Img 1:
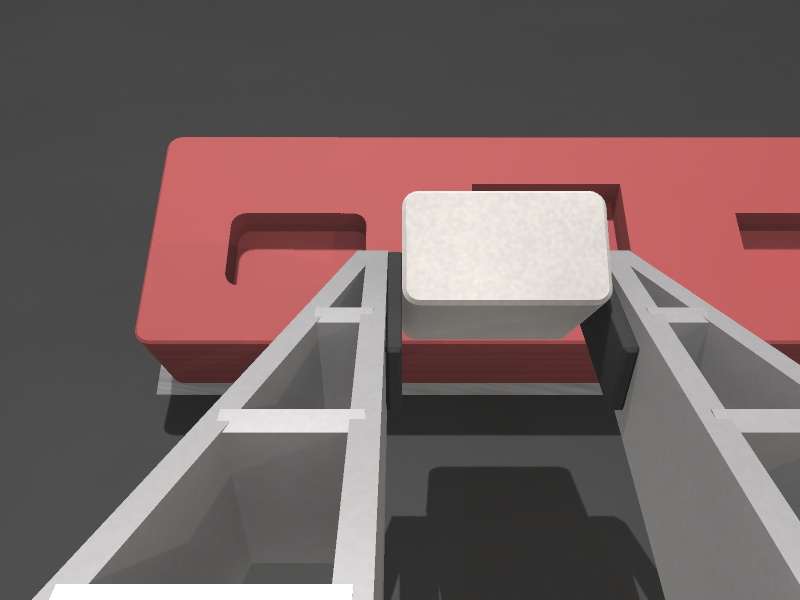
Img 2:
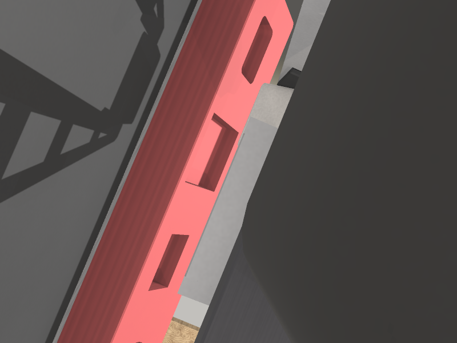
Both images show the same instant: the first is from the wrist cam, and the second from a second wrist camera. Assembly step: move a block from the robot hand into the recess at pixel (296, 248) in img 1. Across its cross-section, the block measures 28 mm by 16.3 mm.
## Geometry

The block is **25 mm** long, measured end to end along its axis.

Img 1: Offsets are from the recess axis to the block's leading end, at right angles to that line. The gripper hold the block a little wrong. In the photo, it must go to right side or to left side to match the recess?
Left side
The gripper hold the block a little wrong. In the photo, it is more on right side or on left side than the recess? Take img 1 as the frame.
Right side
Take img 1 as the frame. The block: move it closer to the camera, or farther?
Farther
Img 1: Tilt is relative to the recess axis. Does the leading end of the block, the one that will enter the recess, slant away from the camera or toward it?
away
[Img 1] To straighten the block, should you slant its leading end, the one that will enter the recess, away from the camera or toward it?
toward
